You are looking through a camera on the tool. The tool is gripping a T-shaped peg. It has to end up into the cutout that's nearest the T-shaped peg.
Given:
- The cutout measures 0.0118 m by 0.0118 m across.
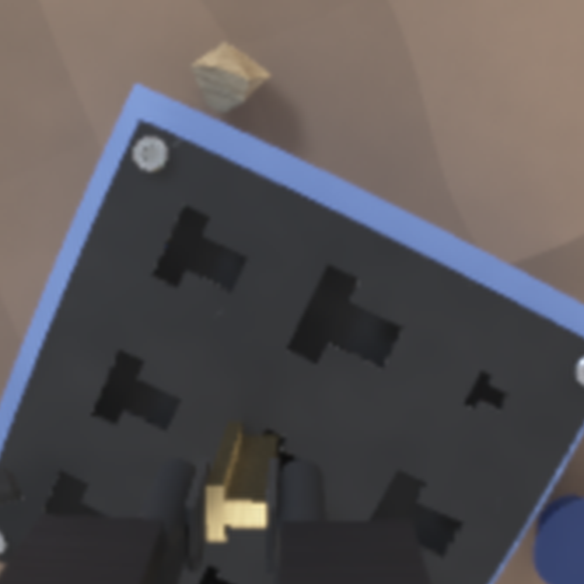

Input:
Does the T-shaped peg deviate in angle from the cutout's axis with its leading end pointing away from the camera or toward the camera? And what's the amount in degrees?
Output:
Toward, 1 degree
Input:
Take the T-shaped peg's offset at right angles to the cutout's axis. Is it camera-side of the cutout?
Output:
Yes.
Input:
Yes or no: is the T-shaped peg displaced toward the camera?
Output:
Yes
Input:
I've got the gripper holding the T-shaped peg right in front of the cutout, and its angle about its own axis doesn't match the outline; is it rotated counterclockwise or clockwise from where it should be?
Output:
It's rotated 26° counterclockwise from where it should be.
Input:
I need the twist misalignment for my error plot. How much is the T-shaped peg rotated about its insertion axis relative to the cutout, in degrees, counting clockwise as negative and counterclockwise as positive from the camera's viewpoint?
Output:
26°
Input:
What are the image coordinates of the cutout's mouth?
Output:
(280, 464)
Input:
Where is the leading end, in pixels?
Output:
(253, 445)
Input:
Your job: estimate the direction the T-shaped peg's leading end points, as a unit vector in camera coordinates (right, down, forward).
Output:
[0.03, -0.20, 0.98]
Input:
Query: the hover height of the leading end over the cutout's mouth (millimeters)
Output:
0.3 mm
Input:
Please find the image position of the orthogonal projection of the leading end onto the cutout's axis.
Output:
(280, 465)
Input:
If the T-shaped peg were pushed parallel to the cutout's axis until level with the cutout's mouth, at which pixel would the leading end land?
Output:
(253, 444)
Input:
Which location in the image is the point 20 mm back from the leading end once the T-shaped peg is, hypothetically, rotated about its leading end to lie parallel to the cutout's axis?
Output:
(247, 479)
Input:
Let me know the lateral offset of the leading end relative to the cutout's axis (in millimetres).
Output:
7.4 mm
